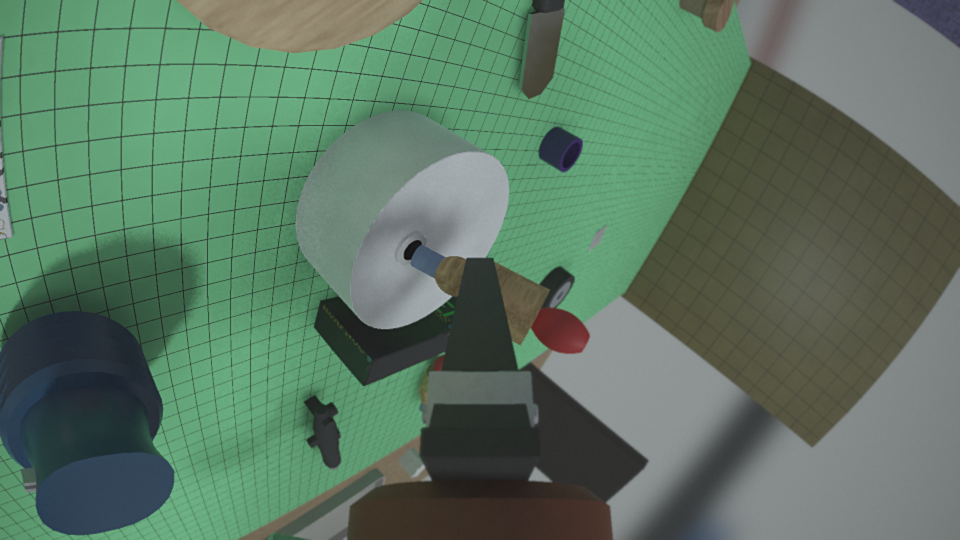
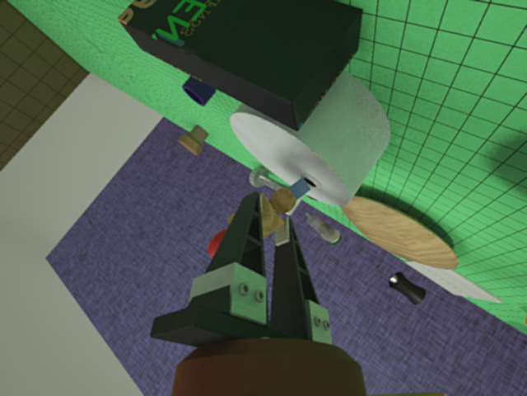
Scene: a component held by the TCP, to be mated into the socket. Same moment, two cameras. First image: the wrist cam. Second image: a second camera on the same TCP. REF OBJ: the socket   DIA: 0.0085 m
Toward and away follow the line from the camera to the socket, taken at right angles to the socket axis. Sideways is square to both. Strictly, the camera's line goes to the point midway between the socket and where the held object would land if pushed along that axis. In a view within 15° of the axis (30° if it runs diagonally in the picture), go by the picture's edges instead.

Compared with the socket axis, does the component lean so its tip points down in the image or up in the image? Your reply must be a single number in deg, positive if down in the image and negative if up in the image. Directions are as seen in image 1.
12

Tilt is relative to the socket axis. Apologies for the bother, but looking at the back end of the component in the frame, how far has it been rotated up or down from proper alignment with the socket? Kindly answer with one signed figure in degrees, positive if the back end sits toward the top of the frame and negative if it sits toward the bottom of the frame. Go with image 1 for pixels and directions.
+12°

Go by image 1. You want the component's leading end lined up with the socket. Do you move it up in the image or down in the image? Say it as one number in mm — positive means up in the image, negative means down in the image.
0.5

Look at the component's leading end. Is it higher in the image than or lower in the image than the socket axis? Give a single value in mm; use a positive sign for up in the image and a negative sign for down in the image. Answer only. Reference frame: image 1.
-0.5

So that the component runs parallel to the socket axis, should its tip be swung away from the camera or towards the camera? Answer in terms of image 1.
Away
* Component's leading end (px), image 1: (416, 255)
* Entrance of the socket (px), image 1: (412, 250)
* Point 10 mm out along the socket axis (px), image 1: (431, 266)
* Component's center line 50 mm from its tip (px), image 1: (546, 323)
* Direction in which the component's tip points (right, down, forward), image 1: [-0.88, -0.46, 0.14]
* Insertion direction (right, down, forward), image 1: [-0.71, -0.57, 0.41]
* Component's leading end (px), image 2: (306, 183)
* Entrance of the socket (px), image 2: (309, 182)
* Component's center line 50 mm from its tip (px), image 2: (232, 237)
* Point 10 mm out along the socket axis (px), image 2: (299, 197)
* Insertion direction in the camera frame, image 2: [0.58, -0.80, 0.13]
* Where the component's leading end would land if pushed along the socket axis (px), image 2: (308, 181)
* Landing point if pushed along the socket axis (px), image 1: (413, 252)

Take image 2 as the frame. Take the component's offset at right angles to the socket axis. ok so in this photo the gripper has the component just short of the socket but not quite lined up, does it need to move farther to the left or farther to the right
farther to the right

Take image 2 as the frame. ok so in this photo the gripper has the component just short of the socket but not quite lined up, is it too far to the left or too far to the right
too far to the left
